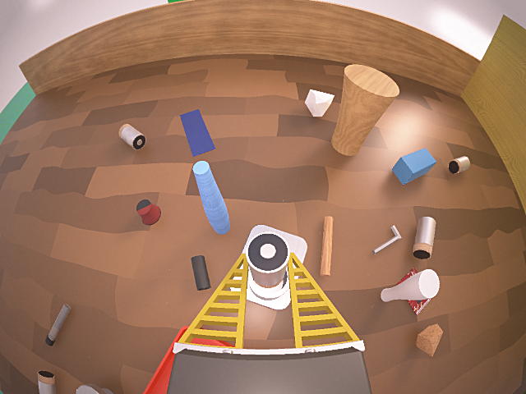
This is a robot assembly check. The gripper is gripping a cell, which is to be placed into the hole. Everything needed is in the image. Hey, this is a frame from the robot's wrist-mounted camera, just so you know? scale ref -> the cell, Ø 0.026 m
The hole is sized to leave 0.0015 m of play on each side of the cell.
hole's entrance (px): [270, 276]
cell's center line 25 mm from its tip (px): [268, 263]
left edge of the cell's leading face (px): [251, 272]
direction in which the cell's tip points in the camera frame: [0.02, 0.55, 0.84]
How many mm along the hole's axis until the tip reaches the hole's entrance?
Can't tell exactly from nearly end-on: roughly 0 to 17 mm. A side view would settle it.
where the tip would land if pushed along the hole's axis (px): [267, 274]
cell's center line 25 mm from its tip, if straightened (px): [269, 265]
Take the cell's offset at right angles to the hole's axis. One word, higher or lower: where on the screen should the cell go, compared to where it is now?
lower
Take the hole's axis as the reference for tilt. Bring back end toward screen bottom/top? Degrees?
Toward screen bottom, 4°
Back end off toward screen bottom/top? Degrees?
Toward screen top, 4°
